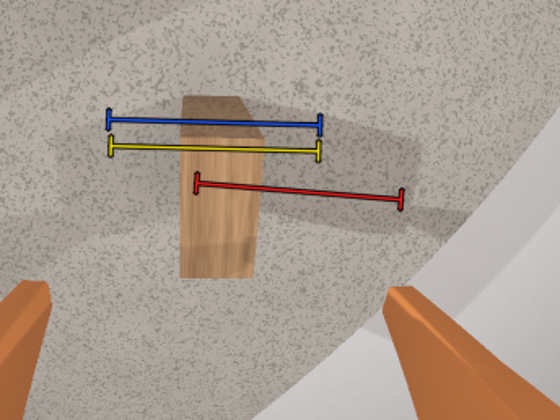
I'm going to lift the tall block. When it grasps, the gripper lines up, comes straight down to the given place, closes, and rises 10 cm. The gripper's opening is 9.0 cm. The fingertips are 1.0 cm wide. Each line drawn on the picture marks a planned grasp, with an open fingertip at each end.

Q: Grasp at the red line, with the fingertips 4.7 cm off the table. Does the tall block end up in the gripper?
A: No
